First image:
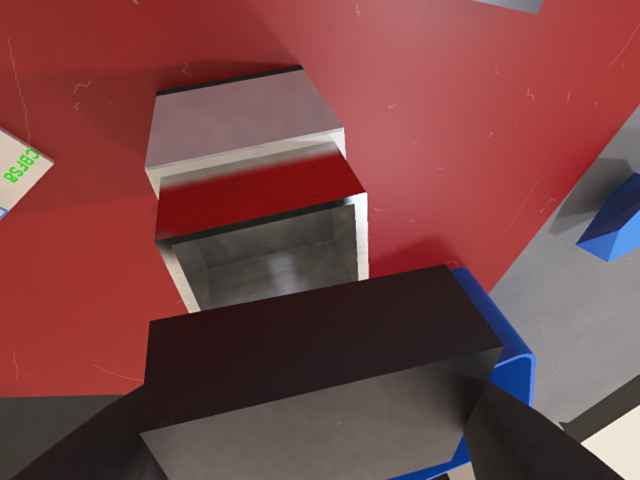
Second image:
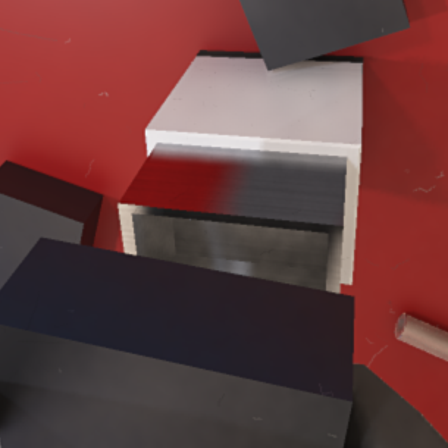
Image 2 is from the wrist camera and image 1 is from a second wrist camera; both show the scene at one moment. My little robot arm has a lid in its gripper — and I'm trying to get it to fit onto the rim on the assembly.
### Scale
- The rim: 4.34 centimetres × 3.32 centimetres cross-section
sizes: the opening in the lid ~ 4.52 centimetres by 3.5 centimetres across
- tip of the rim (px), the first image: (277, 273)
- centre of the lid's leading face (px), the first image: (310, 358)
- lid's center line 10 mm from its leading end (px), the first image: (323, 406)
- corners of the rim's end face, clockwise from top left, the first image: (154, 240), (366, 192), (369, 297), (202, 341)
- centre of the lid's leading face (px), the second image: (188, 354)
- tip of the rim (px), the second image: (229, 282)
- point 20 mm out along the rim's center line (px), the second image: (205, 364)
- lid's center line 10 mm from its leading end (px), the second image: (170, 407)
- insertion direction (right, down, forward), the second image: [0.22, -0.42, 0.88]
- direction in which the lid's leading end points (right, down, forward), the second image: [0.22, -0.42, 0.88]
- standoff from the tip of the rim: 21.5 mm
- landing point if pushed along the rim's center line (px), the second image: (216, 267)
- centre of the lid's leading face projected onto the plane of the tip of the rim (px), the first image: (289, 281)
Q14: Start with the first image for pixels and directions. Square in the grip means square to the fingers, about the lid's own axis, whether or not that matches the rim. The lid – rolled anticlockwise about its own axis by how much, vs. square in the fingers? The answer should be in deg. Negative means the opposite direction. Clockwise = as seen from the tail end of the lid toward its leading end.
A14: 1
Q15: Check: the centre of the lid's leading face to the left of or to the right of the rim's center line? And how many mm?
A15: 2.3 mm right
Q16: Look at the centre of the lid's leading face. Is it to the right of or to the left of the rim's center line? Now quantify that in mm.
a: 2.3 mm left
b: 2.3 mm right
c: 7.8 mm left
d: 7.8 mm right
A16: b
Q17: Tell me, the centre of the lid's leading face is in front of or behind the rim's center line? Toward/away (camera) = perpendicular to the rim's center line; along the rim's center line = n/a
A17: behind
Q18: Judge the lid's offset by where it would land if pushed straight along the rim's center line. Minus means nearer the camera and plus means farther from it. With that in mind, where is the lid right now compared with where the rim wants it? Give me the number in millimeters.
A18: +3.5 mm
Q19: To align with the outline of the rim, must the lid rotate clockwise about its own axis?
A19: no
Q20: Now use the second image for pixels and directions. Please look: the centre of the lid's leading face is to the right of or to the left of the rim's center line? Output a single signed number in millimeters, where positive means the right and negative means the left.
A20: -3.2
